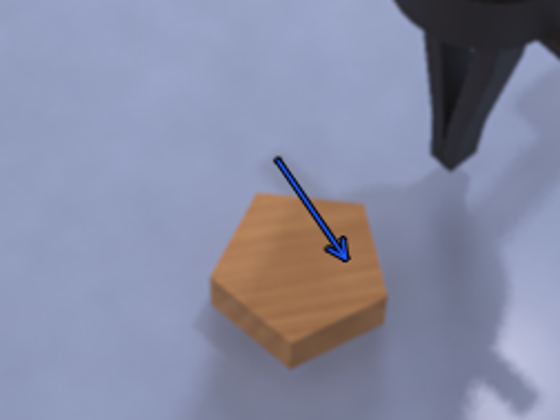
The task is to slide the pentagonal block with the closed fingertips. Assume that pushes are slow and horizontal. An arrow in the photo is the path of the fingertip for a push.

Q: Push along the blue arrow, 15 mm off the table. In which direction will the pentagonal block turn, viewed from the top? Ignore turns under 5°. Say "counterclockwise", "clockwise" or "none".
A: clockwise
